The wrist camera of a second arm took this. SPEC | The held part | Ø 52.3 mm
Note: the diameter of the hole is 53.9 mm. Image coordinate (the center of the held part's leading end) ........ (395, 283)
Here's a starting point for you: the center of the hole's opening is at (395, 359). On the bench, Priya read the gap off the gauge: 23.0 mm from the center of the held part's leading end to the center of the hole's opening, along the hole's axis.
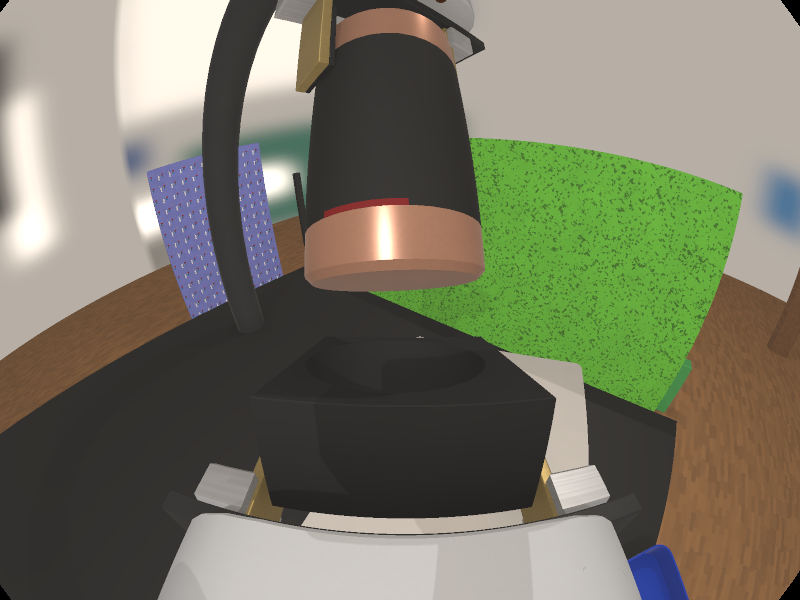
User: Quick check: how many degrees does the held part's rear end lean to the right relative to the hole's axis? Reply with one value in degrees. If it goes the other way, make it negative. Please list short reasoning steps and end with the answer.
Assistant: Leading end at (395, 283)
50 mm back along its center line: (389, 136)
If it were straight, that would be at (394, 125)
The difference has a component of 6.0 px to the left
At about 3.08 px/mm, that's 6.0 / 3.08 = 1.9 mm
Its rear end leans asin(1.9 / 50) = 2° that way, so its leading end points to the right
So: -2
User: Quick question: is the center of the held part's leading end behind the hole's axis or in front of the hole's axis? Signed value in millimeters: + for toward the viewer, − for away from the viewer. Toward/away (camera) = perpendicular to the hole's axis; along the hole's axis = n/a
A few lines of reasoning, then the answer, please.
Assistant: Leading end at (395, 283), hole at (395, 359)
Gap along the axis ≈ 23.0 mm
Pushed straight in, it lands at (395, 359)
Its miss has a component of 0.1 px toward the viewer
Scale that way ≈ 0.9 px/mm
Offset = 0.1 / 0.9 = 0.1 mm
So: 0.1
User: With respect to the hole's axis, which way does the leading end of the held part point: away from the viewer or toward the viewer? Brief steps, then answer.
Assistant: Leading end at (395, 283)
50 mm back along its center line: (389, 136)
If it were straight, that would be at (394, 125)
The difference has a component of 9.5 px away from the viewer
At about 1.34 px/mm, that's 9.5 / 1.34 = 7.1 mm
Its rear end leans asin(7.1 / 50) = 8° that way, so its leading end points toward the viewer
So: toward
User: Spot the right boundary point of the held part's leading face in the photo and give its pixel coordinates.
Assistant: (475, 280)
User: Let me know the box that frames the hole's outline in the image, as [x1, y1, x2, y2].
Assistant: [305, 340, 484, 392]
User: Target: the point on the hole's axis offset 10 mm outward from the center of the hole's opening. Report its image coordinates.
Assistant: (395, 327)
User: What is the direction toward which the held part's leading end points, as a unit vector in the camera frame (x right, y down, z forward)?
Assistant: [0.04, 1.00, -0.07]
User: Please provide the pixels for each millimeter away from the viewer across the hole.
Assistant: 0.9
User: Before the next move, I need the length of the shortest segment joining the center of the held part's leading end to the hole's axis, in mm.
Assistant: 0.1 mm
